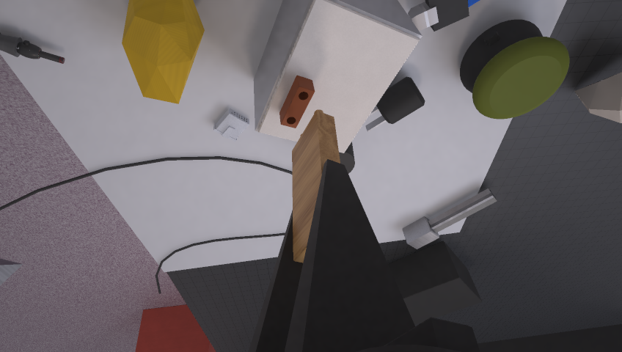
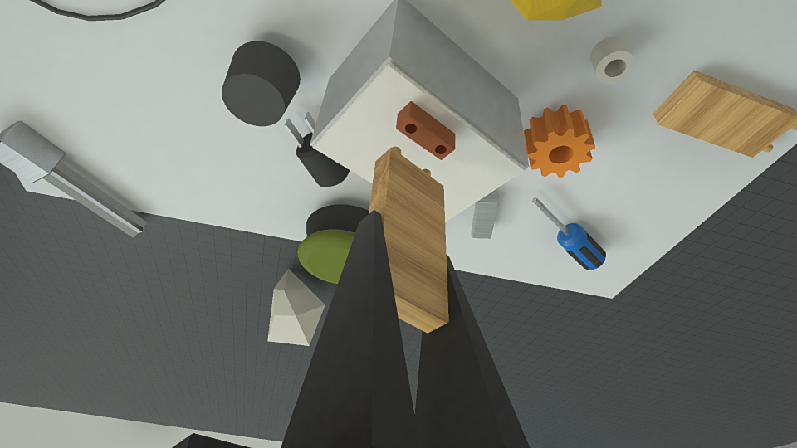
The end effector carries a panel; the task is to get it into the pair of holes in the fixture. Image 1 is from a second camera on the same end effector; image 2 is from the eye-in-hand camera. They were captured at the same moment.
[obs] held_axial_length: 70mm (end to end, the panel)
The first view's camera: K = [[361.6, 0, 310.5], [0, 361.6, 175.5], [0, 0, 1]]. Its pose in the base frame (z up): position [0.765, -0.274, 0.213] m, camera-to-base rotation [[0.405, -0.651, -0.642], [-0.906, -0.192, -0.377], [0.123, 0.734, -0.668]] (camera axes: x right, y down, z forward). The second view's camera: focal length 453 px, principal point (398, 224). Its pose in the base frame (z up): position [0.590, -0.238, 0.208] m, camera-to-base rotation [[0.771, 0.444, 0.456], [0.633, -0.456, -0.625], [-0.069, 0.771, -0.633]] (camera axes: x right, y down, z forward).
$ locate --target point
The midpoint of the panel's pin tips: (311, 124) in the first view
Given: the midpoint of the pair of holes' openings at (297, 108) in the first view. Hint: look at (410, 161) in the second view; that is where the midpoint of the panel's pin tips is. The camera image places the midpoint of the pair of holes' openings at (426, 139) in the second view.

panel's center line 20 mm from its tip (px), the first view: (313, 152)
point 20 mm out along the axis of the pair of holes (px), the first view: (301, 134)
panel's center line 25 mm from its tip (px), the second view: (409, 204)
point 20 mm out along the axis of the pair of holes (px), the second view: (424, 174)
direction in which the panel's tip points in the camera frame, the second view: [0.04, -0.72, 0.69]
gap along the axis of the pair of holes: 8.2 mm
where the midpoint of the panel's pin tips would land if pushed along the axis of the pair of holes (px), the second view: (411, 148)
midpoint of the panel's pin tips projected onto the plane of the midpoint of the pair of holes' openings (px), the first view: (309, 114)
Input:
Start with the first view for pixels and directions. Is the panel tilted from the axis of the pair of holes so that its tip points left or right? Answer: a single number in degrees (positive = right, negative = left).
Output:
+5
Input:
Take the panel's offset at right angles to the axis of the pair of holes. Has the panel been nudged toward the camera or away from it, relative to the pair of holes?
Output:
Away from it
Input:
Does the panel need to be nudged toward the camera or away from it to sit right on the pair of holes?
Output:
Toward it
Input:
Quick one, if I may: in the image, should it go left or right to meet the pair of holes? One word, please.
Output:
left
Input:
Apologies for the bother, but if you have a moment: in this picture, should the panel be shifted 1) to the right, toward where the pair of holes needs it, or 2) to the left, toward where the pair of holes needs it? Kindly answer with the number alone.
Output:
2
